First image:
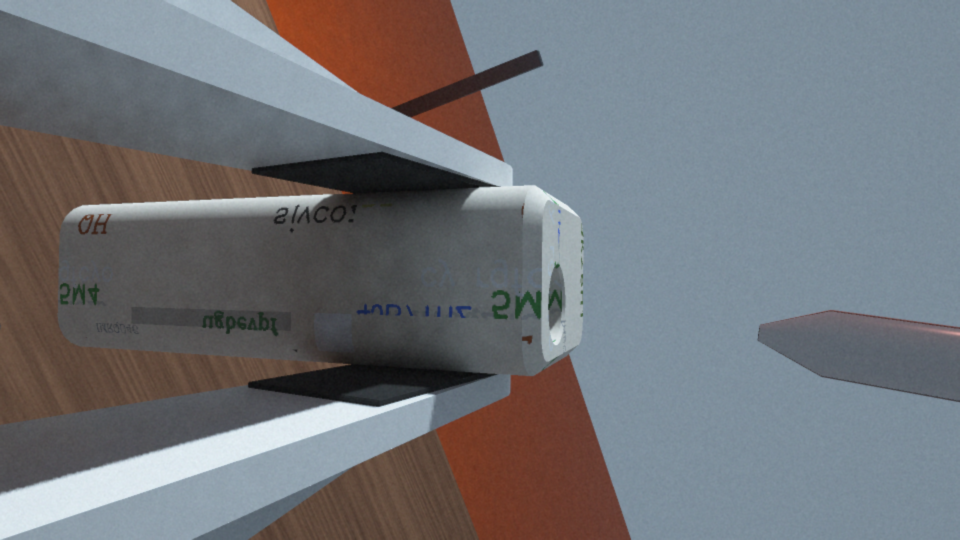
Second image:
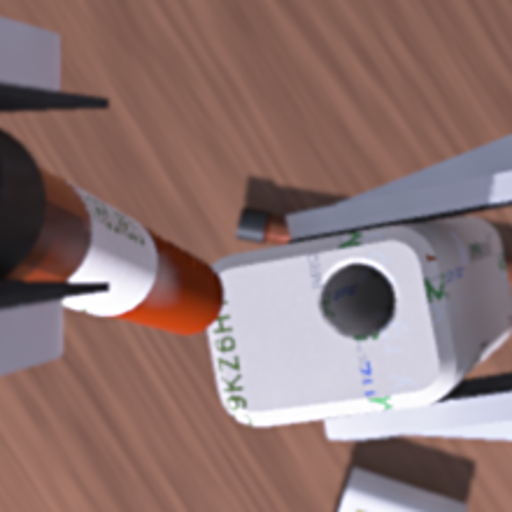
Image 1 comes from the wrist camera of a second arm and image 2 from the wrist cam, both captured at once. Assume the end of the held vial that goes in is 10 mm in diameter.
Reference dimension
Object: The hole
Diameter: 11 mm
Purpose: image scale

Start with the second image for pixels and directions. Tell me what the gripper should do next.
Tilt the held vial's back end 7 degrees left and 9 degrees down in the image, pivoting on its tip. Move the held vial 15.2 mm right and 1.3 mm down in the image. Then slide it straight in.
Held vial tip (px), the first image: (758, 332)
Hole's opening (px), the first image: (557, 304)
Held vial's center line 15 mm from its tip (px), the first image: (874, 351)
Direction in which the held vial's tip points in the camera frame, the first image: [-0.87, -0.12, 0.47]
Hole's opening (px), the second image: (357, 299)
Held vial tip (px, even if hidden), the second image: (198, 300)
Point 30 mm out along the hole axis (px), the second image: (309, 316)
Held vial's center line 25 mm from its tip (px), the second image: (159, 284)
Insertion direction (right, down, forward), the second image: [0.42, -0.01, 0.91]
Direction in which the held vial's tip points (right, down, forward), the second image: [0.30, 0.14, 0.94]
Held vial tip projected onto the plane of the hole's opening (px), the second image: (256, 287)
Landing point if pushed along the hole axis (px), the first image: (575, 326)
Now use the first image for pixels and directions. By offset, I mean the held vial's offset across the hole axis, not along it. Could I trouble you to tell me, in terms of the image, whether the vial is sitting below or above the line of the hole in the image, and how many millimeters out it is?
Below, 3.3 mm
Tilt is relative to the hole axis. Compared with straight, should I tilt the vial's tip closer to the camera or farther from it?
Closer to the camera.
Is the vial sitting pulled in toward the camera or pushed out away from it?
Pushed out away from the camera, 14.9 mm.
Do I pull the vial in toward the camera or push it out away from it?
Pull it in toward the camera, 14.9 mm.
